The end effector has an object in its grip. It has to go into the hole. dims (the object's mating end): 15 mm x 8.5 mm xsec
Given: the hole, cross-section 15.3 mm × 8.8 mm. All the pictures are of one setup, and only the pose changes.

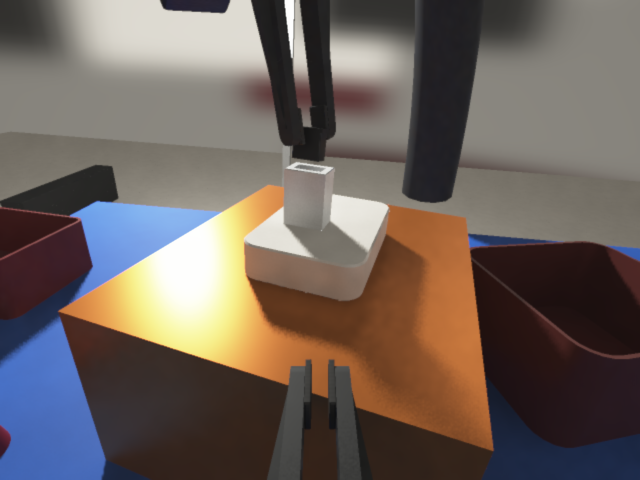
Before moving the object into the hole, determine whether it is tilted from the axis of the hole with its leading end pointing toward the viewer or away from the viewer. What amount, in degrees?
7° toward

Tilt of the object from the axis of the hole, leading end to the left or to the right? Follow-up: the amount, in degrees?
2° left

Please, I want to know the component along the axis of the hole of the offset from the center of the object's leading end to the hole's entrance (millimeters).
5.4

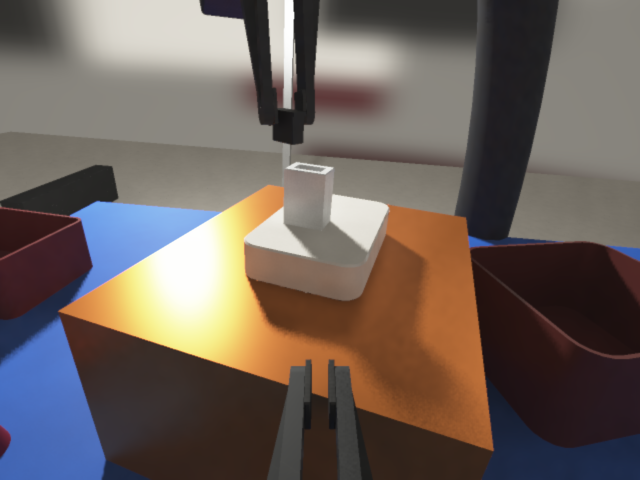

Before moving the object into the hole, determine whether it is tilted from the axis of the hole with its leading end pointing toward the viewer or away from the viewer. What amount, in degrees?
0°

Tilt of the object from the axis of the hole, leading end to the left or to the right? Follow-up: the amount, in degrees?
0°

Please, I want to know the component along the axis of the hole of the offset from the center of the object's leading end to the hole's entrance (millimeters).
11.9

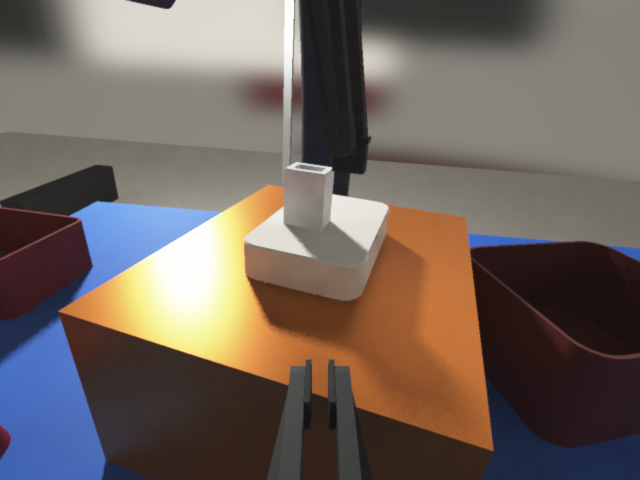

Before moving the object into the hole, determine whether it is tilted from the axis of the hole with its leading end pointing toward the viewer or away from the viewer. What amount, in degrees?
1° toward

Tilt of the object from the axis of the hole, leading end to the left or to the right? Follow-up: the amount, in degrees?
2° right

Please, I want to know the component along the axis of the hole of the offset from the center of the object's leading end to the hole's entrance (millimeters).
5.1

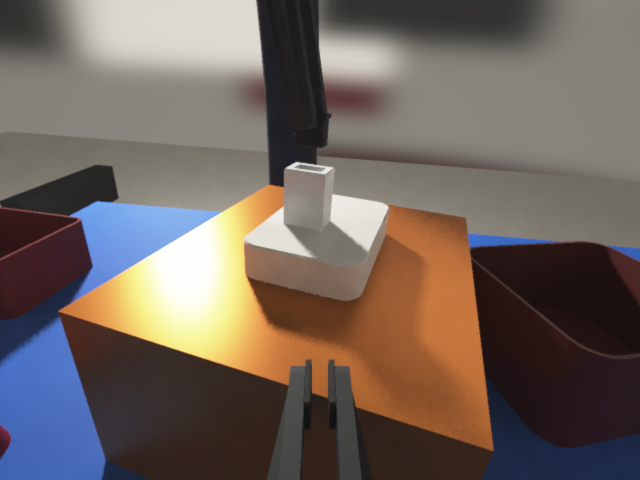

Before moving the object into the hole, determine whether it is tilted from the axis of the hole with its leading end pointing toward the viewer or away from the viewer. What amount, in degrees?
0°

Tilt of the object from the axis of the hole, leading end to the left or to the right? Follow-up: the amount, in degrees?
0°

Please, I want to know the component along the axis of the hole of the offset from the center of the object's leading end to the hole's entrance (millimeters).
11.9

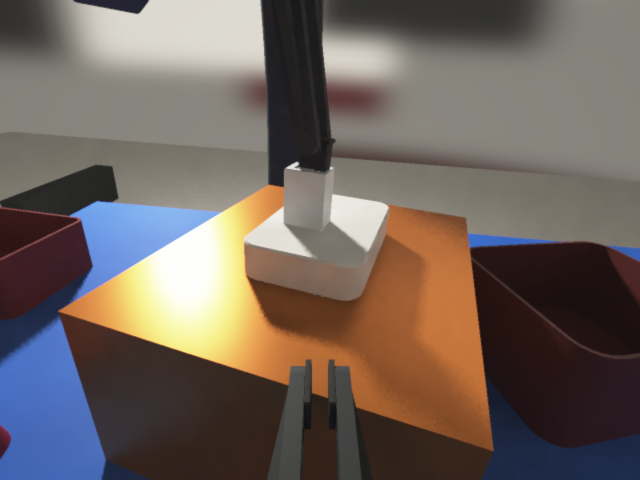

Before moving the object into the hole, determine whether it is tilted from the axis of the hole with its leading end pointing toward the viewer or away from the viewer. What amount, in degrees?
1° toward

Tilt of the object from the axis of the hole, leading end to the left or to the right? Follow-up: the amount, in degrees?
3° left

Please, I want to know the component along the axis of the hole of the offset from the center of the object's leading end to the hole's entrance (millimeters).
0.5

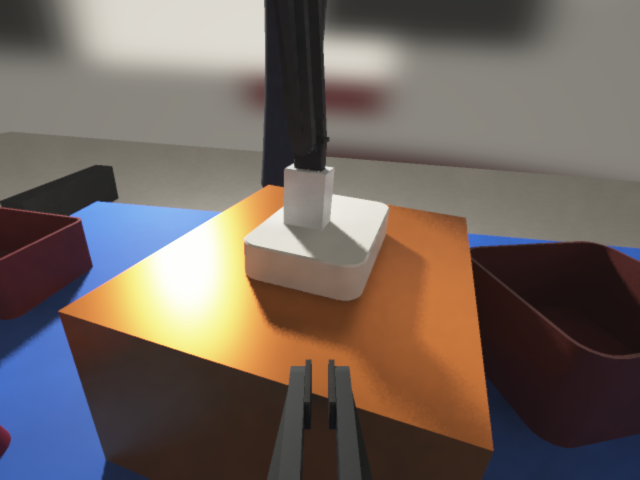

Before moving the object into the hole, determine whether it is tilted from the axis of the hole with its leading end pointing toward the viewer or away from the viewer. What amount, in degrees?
0°

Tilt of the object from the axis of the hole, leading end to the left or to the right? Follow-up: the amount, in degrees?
0°

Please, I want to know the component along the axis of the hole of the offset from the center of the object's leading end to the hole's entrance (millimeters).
0.4
